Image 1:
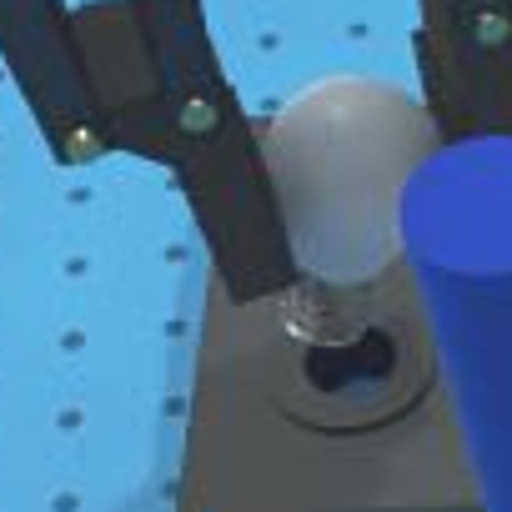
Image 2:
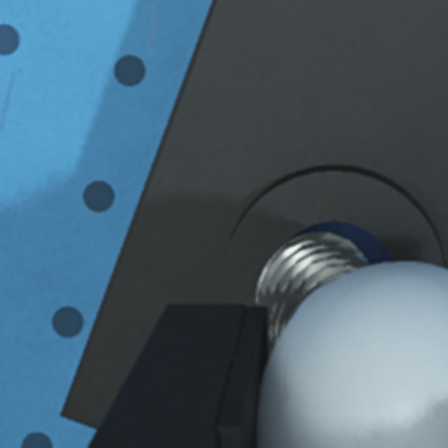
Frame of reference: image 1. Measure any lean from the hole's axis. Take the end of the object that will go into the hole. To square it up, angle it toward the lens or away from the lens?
Away from the lens
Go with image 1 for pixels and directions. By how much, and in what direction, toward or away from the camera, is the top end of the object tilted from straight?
2° away from the camera
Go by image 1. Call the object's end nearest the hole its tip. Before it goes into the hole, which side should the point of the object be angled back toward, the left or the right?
It should be angled back toward the right.
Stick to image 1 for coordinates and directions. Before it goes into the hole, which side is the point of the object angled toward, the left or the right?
It's angled toward the left.
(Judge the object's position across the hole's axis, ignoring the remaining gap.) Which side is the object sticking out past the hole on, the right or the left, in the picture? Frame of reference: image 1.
left
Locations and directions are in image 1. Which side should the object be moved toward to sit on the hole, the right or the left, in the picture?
right
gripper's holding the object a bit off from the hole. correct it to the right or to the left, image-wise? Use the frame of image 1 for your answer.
to the right
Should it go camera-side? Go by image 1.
Yes.
